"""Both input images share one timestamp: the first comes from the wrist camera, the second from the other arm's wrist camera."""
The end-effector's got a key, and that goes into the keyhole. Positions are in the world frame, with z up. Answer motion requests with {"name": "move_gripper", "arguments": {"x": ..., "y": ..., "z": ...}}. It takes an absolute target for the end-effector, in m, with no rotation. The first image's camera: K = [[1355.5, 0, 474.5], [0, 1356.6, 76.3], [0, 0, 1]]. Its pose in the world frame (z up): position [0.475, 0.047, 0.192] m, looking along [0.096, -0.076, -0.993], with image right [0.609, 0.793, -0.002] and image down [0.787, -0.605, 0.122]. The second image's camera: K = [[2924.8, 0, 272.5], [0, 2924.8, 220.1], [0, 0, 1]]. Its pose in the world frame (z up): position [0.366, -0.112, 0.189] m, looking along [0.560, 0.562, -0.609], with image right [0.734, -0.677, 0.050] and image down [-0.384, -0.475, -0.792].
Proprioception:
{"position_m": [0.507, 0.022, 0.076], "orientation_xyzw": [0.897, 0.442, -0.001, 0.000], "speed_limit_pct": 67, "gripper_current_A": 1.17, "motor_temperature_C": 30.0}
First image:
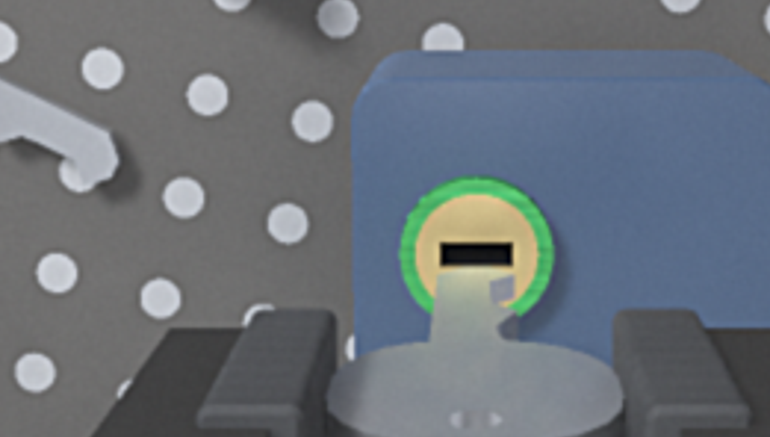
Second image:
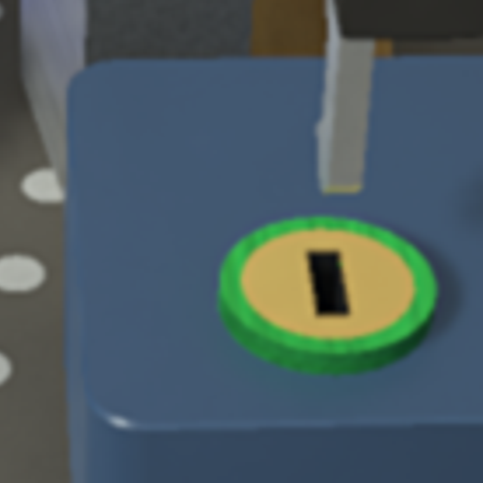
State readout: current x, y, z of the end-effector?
[0.507, 0.022, 0.076]
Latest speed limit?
67%
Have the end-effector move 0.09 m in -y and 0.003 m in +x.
{"name": "move_gripper", "arguments": {"x": 0.510, "y": -0.068, "z": 0.076}}
